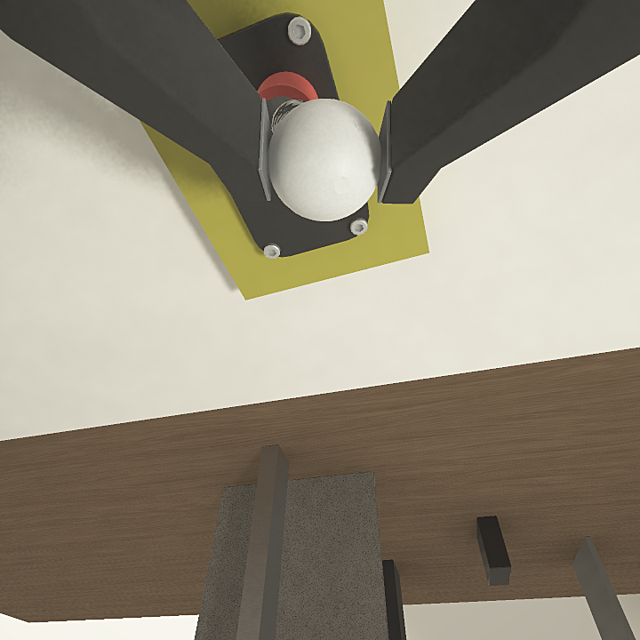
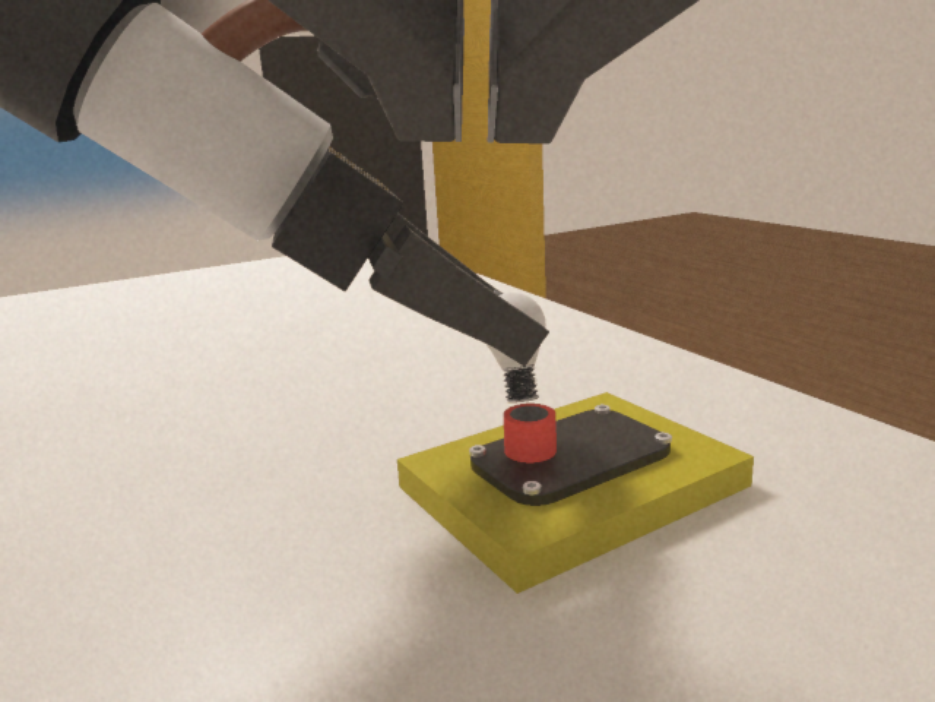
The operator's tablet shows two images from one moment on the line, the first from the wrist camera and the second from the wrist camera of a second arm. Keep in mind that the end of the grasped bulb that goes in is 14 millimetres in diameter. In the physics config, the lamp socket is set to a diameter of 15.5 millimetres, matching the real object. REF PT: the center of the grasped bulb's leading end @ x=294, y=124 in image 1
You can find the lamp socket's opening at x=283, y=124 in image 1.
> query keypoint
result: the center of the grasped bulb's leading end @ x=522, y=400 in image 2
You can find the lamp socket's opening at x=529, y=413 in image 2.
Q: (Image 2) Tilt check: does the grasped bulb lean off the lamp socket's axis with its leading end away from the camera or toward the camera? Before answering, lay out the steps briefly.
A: If it were straight, the grasped bulb would be seen about 67° from end-on
It's seen about 83° from end-on
Its tail end leans 83 - 67 = 16° away from the camera, so its leading end points toward the camera
So: toward
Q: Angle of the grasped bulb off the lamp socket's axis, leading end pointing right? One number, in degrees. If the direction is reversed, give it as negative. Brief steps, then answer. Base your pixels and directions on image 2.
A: Leading end at x=522, y=400
30 mm back along its center line: x=512, y=326
If it were straight, that would be at x=520, y=329
The difference has a component of 7.5 px left
At about 2.53 px/mm, that's 7.5 / 2.53 = 3.0 mm
Its tail end leans asin(3.0 / 30) = 6° that way, so its leading end points right
So: +6
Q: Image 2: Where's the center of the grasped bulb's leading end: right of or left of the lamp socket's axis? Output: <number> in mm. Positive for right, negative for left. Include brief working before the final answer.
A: Leading end at x=522, y=400, lamp socket at x=529, y=413
Gap along the axis ≈ 4.6 mm
Pushed straight in, it lands at x=522, y=410
Its miss has a component of 6.3 px left
Scale that way ≈ 2.48 px/mm
Offset = 6.3 / 2.48 = 2.5 mm
So: -2.5
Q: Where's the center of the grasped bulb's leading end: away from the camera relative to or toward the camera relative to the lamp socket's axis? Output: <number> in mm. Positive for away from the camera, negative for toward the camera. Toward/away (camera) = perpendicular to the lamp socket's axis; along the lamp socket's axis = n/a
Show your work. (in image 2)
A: Image 2: leading end at x=522, y=400, lamp socket at x=529, y=413
Image 1: leading end at x=294, y=124, lamp socket at x=283, y=124
Let g be the gap along the axis, d the offset away from image 2's camera, and s the offset to the right in image 2
s ≈ -2.5 mm
In image 2 it looks 5.5 mm out along the axis: 0.91 g + 0.41 d = 5.5
In image 1 it looks 3.0 mm across the axis (right is positive): 1.0 d + 0.03 s = 3.0
Solving: g = 4.7 mm, d = 3.1 mm
So: +3.1
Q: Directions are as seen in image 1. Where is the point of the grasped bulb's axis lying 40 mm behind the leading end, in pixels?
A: x=337, y=179
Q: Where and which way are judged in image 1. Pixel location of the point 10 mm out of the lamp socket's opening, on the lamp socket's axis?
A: x=280, y=136
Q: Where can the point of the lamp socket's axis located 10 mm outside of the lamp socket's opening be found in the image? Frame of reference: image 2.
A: x=528, y=390
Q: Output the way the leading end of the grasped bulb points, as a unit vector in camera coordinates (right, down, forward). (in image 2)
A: [0.13, 0.99, 0.04]
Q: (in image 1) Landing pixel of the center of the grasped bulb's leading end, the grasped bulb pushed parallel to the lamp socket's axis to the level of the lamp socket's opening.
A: x=295, y=119
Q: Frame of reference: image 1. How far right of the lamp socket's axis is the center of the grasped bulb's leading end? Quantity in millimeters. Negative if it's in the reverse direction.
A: +3.1
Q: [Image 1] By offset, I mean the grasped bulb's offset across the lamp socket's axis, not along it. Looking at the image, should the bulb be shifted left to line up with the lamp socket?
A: Yes
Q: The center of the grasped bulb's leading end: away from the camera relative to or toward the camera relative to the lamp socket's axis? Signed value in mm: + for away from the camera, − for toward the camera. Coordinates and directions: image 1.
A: -2.5
